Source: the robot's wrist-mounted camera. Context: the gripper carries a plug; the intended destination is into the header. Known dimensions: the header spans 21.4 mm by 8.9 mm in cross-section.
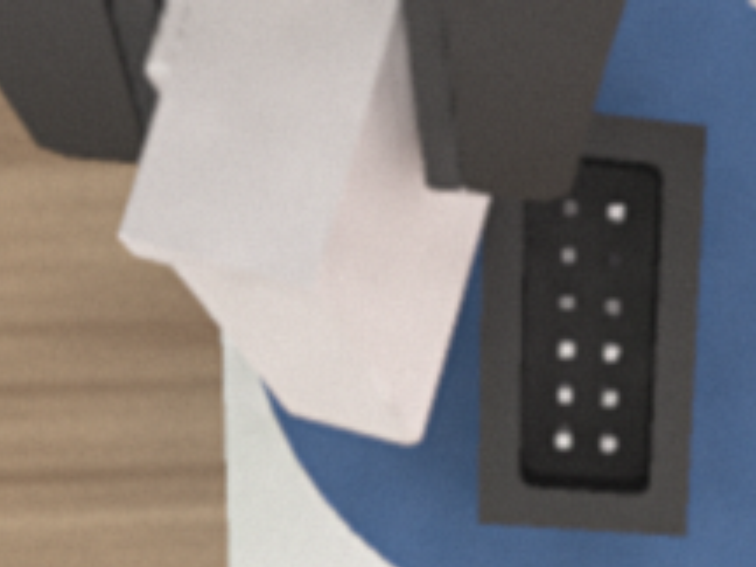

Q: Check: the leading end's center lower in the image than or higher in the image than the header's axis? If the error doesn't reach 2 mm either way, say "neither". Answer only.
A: higher
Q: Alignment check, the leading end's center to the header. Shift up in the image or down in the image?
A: down
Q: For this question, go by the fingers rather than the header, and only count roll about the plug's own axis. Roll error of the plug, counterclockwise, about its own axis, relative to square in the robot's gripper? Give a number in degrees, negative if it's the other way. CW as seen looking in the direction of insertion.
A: -12
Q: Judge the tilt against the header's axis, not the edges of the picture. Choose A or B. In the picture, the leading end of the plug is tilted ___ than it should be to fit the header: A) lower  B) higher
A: A
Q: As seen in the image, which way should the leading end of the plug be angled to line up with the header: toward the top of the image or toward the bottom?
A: top
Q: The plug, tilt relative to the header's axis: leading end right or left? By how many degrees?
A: right, 4°
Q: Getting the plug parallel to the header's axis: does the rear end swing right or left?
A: right
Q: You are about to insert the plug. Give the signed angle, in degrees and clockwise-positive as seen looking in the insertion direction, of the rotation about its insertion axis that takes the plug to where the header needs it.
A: -12°
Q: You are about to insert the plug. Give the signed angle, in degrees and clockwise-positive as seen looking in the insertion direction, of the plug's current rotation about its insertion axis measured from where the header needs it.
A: +12°
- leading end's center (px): (396, 270)
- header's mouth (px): (590, 329)
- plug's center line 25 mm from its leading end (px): (291, 53)
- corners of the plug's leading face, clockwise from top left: (374, 95), (508, 133), (418, 448), (281, 411)
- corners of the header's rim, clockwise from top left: (525, 148), (664, 163), (650, 496), (518, 487)
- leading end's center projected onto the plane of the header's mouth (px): (402, 270)
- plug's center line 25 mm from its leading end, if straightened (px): (347, 269)
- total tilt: 23°
